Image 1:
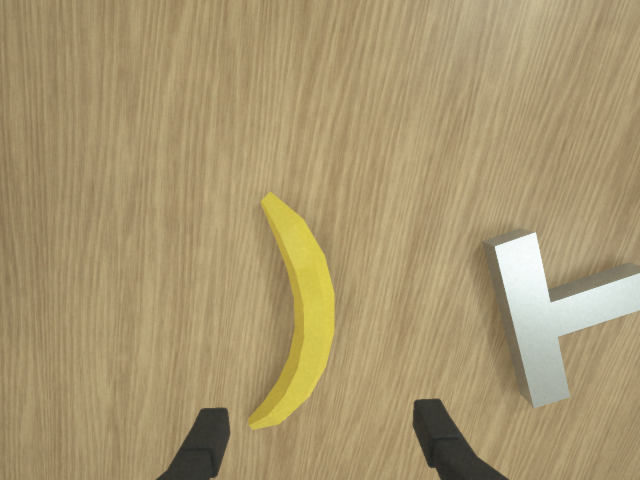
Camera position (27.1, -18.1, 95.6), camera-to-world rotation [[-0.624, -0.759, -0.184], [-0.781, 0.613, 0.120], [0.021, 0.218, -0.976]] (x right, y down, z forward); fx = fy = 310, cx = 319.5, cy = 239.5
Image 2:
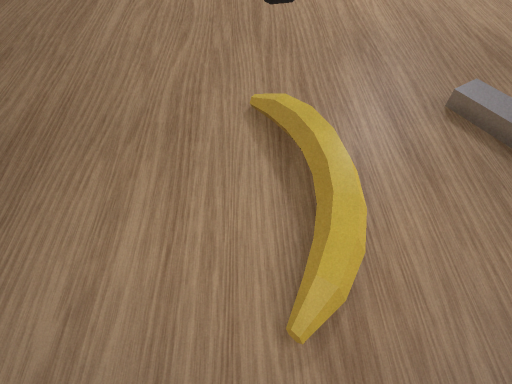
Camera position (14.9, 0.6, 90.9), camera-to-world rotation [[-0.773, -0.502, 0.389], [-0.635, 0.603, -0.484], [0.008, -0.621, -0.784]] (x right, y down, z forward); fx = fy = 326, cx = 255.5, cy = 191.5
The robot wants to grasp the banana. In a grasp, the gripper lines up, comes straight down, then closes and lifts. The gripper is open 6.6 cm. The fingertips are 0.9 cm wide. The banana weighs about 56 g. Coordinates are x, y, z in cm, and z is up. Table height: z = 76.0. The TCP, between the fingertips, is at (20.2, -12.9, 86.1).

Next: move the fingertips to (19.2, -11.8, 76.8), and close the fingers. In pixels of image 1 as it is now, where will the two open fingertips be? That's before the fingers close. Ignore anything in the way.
(264, 329) and (363, 325)

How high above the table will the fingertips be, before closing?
0.8 cm

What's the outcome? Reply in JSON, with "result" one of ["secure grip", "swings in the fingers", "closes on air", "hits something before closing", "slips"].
{"result": "secure grip"}
